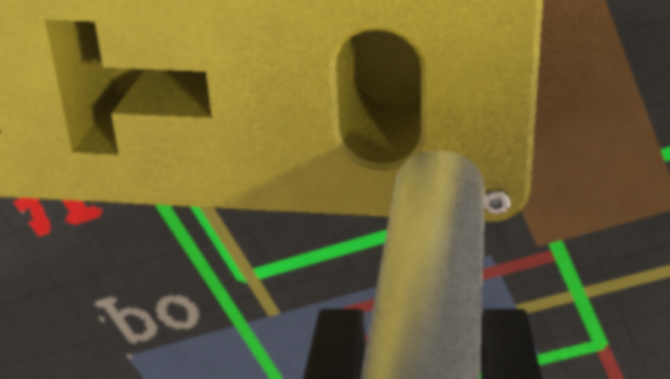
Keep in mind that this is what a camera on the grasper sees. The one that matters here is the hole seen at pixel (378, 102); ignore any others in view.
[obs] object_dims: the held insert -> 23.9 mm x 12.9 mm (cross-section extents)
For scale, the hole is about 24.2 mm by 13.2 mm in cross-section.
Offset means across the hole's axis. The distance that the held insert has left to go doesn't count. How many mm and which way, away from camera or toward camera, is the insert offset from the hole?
9 mm away from the camera.
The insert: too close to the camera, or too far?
Too far
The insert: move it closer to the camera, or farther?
Closer
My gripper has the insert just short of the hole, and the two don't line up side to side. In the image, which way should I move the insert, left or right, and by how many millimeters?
Left, 12 mm
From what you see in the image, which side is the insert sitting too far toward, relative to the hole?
The right
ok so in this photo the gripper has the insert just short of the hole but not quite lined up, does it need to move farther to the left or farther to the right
farther to the left
